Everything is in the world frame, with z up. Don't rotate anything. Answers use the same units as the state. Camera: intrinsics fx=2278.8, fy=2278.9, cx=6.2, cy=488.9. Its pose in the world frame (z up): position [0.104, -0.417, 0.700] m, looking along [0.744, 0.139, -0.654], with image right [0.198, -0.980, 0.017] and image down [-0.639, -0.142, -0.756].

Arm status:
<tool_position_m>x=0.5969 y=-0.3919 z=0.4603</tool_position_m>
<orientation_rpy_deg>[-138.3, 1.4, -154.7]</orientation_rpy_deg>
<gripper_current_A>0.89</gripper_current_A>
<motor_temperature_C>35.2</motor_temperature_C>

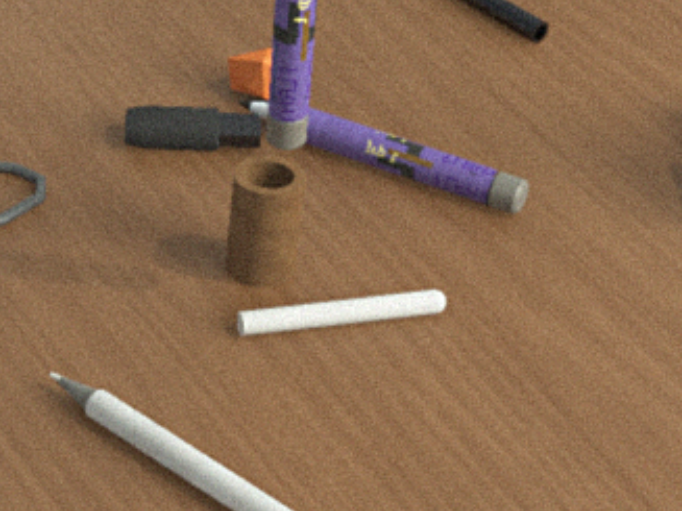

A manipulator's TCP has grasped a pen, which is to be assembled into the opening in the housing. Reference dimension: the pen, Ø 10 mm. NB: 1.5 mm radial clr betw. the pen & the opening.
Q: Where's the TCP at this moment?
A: x=0.5969 y=-0.3919 z=0.4603
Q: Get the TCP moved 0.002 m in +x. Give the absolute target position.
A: x=0.5989 y=-0.3919 z=0.4603
